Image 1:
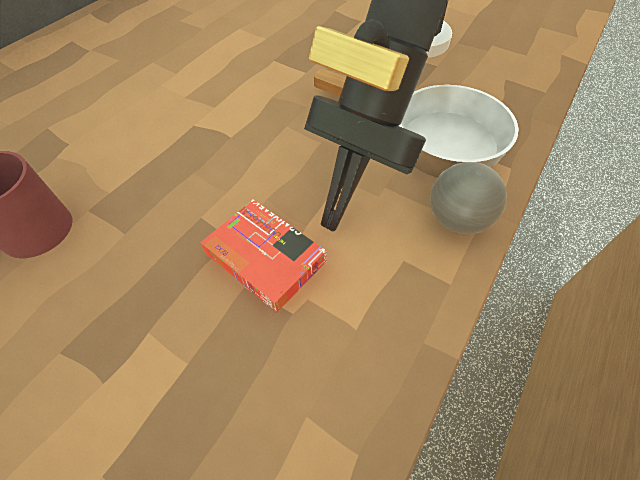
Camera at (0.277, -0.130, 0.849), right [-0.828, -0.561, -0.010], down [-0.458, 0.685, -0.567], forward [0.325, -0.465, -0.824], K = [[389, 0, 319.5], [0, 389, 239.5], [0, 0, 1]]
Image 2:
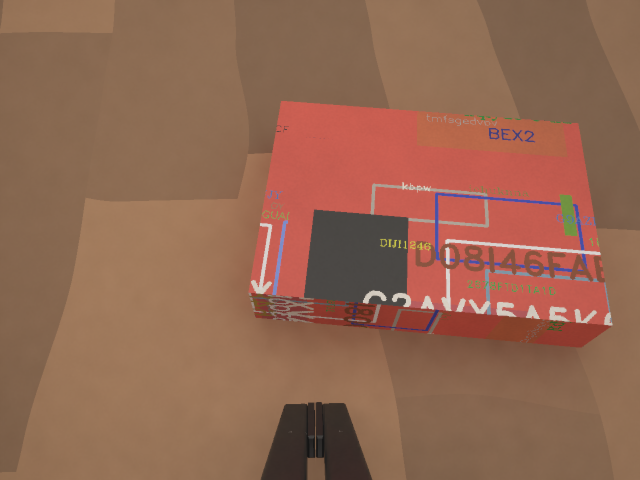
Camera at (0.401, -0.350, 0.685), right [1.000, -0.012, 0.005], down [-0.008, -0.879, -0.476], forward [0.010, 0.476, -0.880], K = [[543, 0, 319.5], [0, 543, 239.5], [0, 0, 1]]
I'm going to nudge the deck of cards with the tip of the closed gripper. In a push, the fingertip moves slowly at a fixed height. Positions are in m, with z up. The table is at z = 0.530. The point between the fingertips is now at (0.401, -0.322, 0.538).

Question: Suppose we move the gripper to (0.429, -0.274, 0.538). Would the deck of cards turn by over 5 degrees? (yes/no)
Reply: no

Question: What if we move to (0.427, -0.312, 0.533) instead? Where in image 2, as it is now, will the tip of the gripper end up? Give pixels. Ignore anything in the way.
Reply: (405, 376)

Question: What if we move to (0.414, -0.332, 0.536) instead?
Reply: (367, 453)

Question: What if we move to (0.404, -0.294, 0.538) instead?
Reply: (325, 310)

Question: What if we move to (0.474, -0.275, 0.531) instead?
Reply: (544, 259)

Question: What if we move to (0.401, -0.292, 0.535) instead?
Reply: (314, 307)
